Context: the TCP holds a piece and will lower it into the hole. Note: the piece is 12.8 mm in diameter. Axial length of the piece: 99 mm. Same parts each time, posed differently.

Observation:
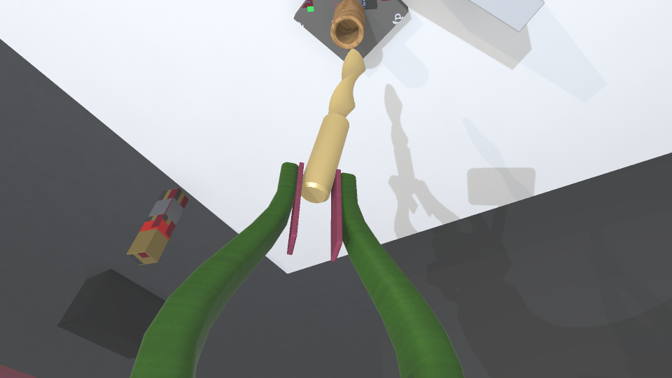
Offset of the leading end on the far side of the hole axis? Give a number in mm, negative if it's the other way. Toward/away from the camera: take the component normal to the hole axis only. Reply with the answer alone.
1.3
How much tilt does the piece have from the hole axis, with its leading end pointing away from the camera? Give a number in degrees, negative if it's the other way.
-7
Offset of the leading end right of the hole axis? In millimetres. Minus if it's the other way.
7.8
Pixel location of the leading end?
[357, 58]
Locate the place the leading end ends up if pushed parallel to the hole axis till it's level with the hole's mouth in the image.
[359, 37]

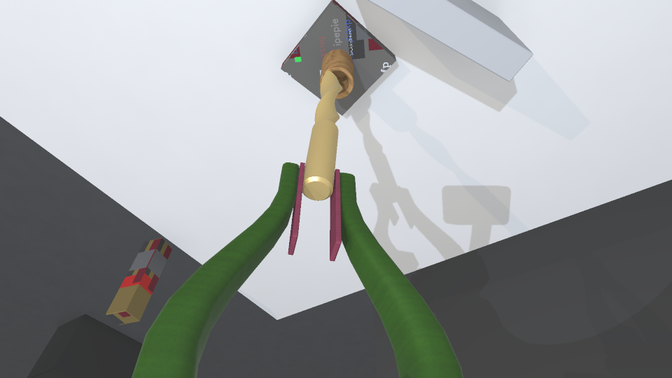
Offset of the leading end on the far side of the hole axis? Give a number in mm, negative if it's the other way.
-3.6
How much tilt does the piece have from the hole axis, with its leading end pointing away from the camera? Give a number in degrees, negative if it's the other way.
-1
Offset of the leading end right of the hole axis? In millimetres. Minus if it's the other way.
-2.6
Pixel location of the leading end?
[332, 79]
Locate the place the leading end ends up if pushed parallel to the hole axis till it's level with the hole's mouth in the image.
[332, 78]

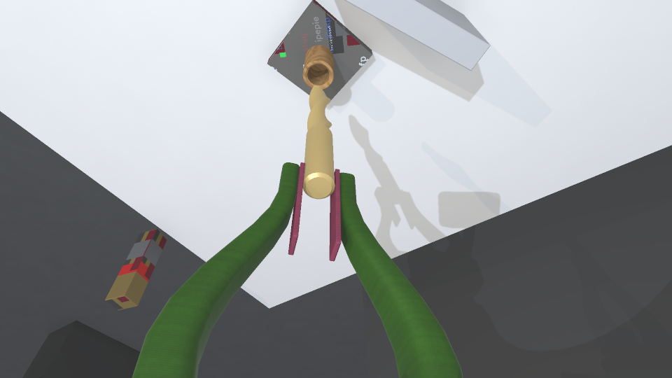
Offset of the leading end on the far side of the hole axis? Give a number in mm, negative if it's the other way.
-0.8
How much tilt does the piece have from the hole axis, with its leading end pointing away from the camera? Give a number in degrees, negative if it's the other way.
5
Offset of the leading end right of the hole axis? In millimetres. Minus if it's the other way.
1.9
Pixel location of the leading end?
[320, 94]
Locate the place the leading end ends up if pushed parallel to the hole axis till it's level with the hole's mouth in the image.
[321, 74]

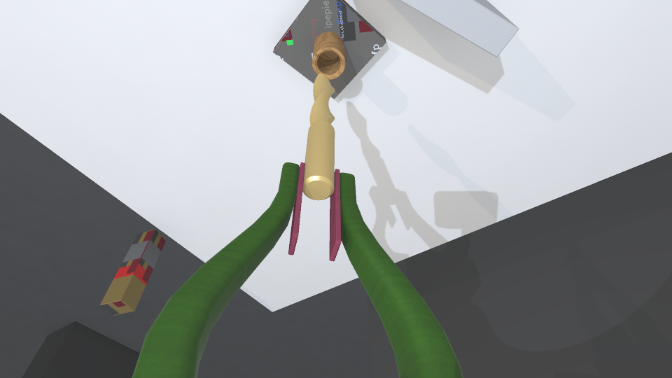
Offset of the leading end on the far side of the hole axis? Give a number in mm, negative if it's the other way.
5.5
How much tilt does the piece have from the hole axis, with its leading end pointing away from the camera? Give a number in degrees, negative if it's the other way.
0
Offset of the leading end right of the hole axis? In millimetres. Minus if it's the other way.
-2.1
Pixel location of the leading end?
[324, 82]
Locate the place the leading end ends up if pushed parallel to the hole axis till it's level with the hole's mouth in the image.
[325, 72]
